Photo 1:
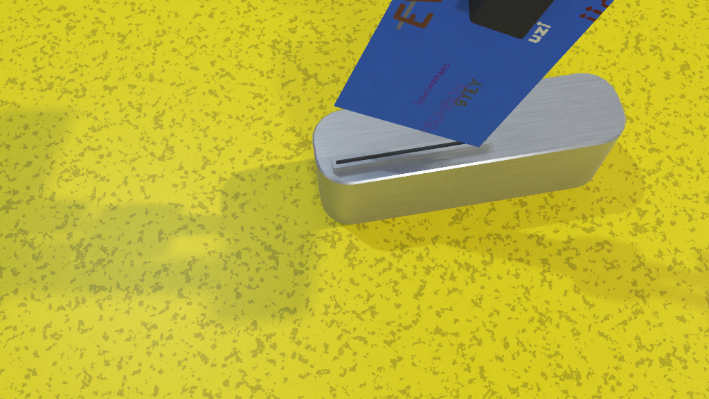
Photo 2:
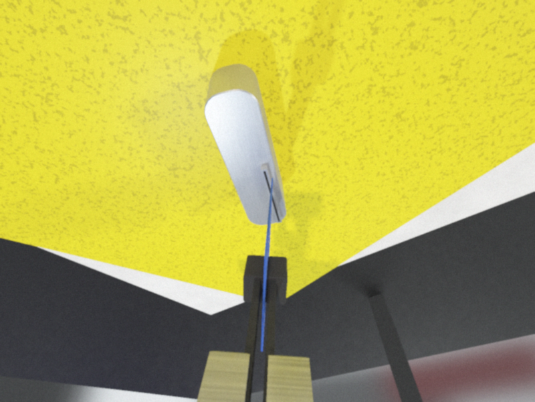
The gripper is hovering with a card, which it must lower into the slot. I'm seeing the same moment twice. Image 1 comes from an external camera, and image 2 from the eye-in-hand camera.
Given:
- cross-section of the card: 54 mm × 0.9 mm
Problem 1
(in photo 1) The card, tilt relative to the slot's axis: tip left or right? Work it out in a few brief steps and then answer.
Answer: Tip at (408, 126)
50 mm back along its center line: (481, 27)
If it were straight, that would be at (418, 32)
The difference has a component of 62.3 px right
At about 3.59 px/mm, that's 62.3 / 3.59 = 17.4 mm
Its tail end leans asin(17.4 / 50) = 20° that way, so its tip points left
Final answer: Left
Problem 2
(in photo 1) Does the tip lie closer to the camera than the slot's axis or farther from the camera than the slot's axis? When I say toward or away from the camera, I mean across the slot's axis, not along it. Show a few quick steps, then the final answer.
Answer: Photo 1: tip at (408, 126), slot at (411, 150)
Photo 2: tip at (270, 213), slot at (272, 198)
Let g be the gap along the axis, d the offset away from photo 1's camera, and s the offset to the right in photo 1
s ≈ -2.0 mm
In photo 1 it looks 7.9 mm out along the axis: 0.49 g + 0.87 d + 0.01 s = 7.9
In photo 2 it looks 10.2 mm out along the axis: 0.72 g - 0.12 d - 0.68 s = 10.2
Solving: g = 12.6 mm, d = 2.0 mm
Final answer: Farther
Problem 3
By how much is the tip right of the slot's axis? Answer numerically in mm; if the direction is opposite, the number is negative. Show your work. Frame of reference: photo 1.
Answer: Tip at (408, 126), slot at (411, 150)
Gap along the axis ≈ 12.6 mm
Pushed straight in, it lands at (406, 145)
Its miss has a component of 5.5 px left
Scale that way ≈ 2.8 px/mm
Offset = 5.5 / 2.8 = 2.0 mm
Final answer: -2.0
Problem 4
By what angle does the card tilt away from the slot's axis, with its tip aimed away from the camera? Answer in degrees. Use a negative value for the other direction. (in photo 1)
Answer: -8
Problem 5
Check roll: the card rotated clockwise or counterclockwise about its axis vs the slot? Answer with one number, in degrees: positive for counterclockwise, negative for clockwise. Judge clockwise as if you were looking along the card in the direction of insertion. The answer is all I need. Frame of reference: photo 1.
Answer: -14
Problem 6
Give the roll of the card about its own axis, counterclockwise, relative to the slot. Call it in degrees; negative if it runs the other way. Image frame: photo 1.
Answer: -14
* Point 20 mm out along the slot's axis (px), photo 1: (415, 120)
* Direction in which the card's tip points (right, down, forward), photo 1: [-0.35, 0.47, 0.81]
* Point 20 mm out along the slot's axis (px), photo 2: (274, 219)
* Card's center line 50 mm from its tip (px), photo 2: (267, 256)
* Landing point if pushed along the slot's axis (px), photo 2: (269, 200)
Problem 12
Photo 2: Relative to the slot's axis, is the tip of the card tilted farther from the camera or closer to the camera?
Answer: Farther
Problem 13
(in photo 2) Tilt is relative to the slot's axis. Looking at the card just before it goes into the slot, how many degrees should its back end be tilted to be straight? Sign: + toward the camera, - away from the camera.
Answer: -21°
